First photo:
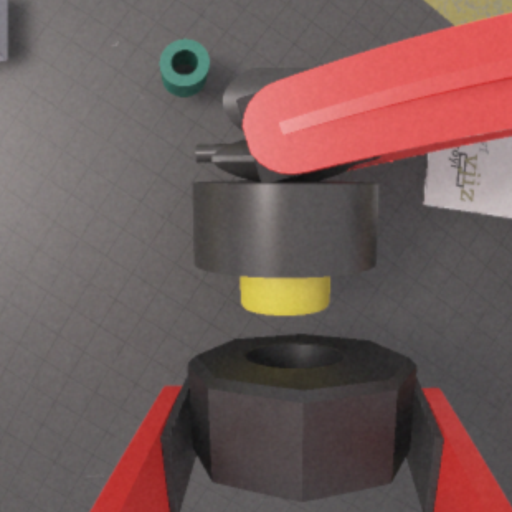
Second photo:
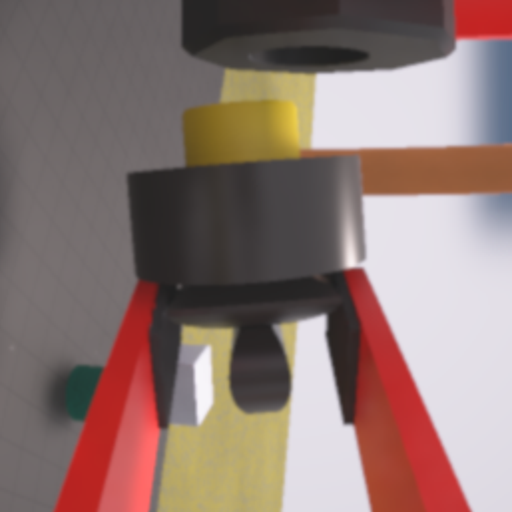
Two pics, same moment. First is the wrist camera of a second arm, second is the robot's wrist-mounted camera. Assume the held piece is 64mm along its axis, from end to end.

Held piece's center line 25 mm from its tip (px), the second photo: (247, 224)
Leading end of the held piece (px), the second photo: (238, 107)
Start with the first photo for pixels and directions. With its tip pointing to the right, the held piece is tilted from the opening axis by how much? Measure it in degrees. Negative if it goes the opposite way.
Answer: 0
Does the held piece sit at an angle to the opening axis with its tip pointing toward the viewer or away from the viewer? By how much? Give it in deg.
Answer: 4° away
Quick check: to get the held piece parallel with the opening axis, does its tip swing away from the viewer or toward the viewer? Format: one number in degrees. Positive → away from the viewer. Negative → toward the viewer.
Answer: -4
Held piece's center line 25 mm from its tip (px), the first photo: (285, 214)
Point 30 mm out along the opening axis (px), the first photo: (295, 236)
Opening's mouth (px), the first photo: (294, 354)
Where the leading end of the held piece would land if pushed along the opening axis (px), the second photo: (238, 59)
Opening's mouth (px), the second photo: (310, 57)
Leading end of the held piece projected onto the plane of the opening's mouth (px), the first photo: (285, 340)
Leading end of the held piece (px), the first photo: (285, 304)
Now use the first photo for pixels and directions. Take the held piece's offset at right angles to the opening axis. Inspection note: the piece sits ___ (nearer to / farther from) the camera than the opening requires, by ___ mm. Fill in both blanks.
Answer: Farther from, 15 mm
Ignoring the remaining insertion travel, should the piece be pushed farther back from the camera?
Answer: No.
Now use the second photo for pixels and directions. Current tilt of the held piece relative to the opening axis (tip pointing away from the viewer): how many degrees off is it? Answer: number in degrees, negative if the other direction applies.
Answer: 0
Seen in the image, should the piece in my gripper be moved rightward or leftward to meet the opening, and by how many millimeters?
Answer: Rightward, 15 mm
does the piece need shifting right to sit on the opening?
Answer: yes
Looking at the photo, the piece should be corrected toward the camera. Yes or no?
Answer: Yes
